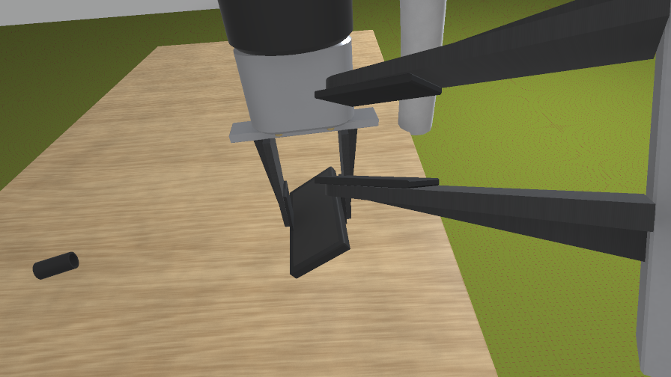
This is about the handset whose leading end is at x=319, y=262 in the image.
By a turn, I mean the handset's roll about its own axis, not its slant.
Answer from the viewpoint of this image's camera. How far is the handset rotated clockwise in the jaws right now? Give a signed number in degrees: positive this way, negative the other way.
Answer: -31
